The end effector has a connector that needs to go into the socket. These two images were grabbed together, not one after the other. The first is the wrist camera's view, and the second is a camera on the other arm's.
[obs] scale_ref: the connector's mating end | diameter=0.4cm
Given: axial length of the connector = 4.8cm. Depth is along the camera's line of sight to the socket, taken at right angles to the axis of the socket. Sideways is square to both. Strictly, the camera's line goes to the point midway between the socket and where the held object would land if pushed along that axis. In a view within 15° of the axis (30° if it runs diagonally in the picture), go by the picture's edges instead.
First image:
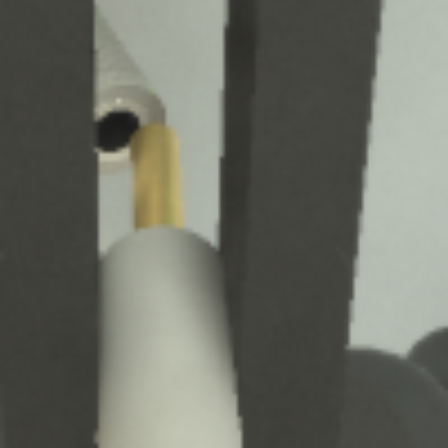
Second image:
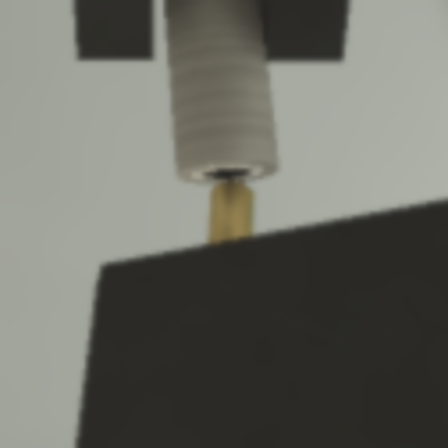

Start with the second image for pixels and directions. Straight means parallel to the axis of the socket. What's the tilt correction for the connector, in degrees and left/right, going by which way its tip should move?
8° left
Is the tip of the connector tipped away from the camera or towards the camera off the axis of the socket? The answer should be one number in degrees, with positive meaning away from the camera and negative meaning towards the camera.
+18
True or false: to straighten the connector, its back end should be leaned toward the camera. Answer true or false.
false
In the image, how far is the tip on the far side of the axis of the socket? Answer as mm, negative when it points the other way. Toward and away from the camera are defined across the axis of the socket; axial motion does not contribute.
+3.4
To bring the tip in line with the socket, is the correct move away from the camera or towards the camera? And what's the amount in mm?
Towards, 3.4 mm
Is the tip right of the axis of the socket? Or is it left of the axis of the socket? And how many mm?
Right, 0.4 mm
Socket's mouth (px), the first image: (115, 130)
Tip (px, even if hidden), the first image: (154, 138)
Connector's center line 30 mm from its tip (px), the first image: (166, 387)
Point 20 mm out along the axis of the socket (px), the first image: (209, 279)
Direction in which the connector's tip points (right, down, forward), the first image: [0.02, -0.61, 0.79]
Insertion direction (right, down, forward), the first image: [-0.32, -0.59, 0.74]
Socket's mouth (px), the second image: (227, 172)
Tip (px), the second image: (233, 188)
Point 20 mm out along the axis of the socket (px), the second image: (250, 423)
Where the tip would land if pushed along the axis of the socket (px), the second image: (232, 180)
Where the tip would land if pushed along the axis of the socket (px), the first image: (151, 134)
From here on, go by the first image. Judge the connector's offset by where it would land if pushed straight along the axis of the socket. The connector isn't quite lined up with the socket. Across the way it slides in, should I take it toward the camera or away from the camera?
toward
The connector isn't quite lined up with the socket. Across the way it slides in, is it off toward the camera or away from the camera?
away
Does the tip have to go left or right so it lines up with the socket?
Left
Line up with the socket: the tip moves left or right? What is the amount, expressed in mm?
Left, 2.3 mm
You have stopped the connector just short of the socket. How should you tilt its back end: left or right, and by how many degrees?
Right, 17°
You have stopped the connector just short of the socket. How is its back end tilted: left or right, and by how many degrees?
Left, 17°
